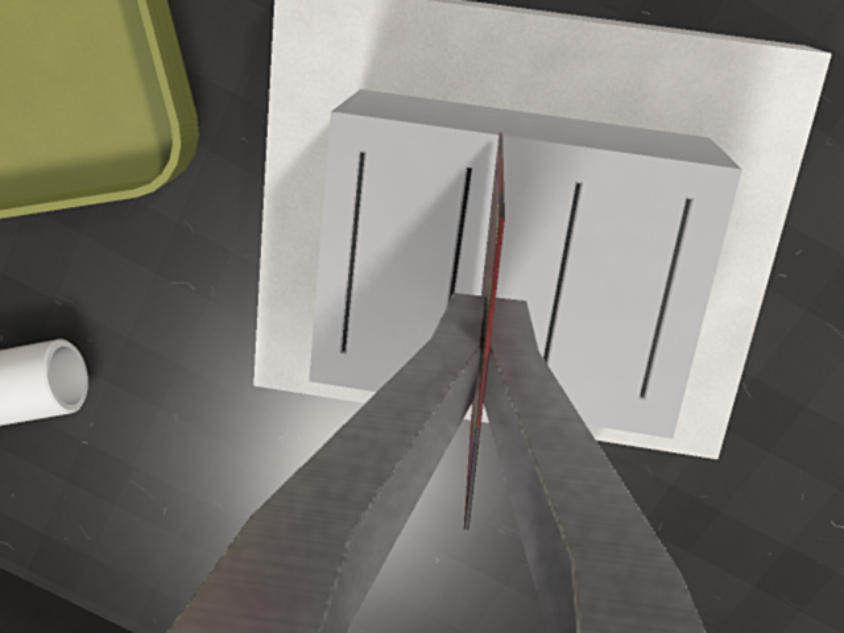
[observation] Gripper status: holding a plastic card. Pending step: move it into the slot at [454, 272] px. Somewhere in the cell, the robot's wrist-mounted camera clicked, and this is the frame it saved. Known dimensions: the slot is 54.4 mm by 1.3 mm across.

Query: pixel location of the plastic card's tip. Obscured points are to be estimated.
[488, 242]

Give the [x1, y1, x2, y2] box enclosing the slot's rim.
[439, 171, 471, 364]

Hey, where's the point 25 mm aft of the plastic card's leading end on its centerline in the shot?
[487, 272]

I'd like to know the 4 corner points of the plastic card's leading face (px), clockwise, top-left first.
[498, 138], [502, 138], [479, 339], [476, 338]

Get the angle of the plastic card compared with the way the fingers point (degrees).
2

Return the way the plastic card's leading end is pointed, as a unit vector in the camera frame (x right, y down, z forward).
[0.08, -0.34, 0.94]

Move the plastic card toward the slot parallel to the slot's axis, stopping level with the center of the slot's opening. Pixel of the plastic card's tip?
[489, 237]

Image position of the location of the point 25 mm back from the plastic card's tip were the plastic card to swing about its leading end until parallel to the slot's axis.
[484, 275]

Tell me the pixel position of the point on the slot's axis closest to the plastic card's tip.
[453, 277]

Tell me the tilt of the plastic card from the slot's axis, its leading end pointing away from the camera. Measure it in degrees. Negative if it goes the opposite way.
+2

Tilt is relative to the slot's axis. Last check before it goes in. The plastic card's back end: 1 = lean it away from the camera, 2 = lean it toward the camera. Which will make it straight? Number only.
1

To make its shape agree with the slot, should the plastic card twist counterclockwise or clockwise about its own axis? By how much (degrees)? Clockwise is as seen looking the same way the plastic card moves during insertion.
2 degrees clockwise

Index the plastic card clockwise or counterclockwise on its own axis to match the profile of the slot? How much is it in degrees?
2 degrees clockwise

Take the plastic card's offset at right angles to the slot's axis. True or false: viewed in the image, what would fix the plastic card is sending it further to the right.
False

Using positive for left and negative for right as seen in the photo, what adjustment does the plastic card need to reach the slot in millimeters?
+7 mm

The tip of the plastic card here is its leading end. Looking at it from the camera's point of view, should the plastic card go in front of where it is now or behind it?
behind

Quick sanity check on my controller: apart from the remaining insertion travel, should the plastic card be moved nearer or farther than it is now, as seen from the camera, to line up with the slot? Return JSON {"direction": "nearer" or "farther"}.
{"direction": "farther"}

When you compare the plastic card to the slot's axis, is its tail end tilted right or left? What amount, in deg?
1 degree right

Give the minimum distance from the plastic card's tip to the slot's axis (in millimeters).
13
